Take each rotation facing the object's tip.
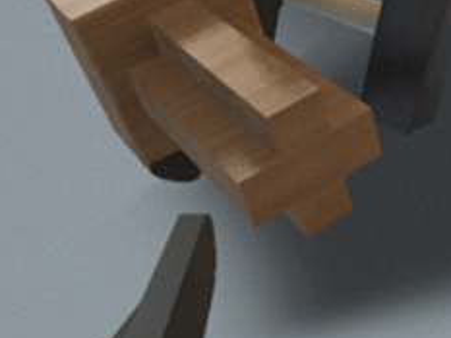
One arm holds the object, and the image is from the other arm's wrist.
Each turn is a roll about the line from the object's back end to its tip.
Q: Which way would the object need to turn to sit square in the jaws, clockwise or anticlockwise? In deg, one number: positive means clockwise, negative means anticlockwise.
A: 30

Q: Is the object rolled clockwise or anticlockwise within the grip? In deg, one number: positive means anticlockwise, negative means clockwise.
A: 30
